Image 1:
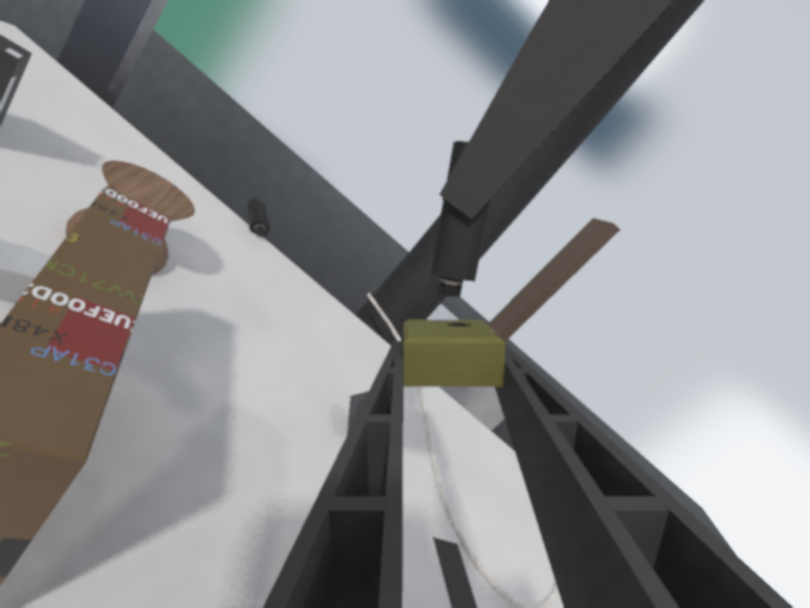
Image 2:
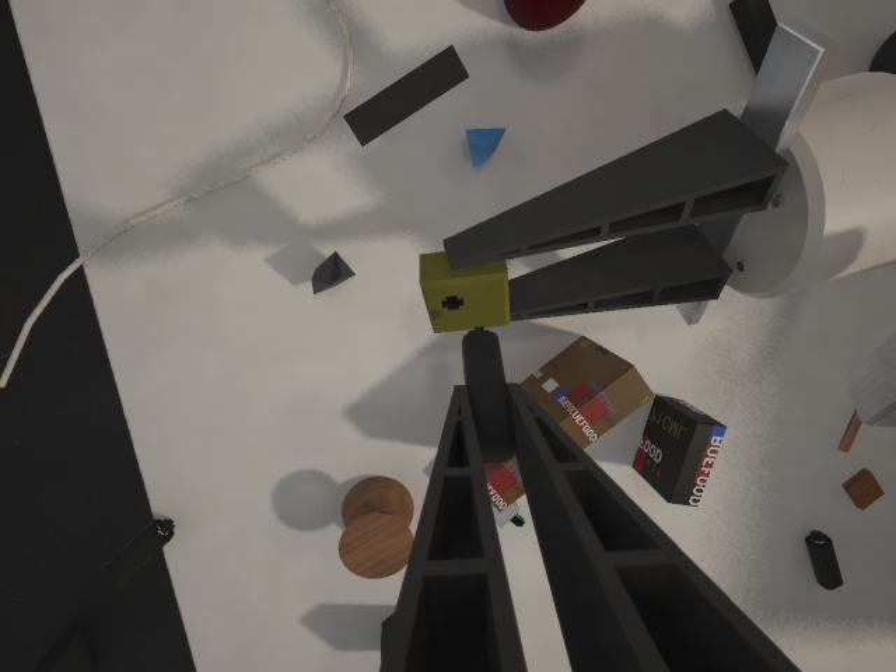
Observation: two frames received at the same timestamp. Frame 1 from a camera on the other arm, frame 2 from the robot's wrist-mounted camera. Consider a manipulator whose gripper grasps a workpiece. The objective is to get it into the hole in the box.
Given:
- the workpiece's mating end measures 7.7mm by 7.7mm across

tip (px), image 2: (478, 333)
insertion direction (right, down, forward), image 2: [-0.04, -0.82, 0.58]
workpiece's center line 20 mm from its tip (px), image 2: (483, 375)
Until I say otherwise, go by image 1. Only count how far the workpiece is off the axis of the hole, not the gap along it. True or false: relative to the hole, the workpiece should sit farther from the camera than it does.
True
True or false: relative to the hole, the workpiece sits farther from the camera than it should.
False
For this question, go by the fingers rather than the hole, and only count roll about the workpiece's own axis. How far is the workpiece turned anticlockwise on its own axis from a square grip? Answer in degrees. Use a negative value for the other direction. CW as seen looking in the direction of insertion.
0
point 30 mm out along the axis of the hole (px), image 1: (460, 241)
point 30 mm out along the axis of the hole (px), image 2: (456, 371)
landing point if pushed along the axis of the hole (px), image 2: (476, 307)
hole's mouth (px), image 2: (452, 303)
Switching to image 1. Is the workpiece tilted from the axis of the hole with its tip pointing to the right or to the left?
left
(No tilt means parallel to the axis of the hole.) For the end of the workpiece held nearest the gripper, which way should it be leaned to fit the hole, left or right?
left
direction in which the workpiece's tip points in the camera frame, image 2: [-0.04, -0.71, 0.70]
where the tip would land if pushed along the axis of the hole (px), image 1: (448, 329)
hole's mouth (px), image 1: (458, 324)
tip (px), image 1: (449, 294)
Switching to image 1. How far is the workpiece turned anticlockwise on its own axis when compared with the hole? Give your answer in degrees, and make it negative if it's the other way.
-8
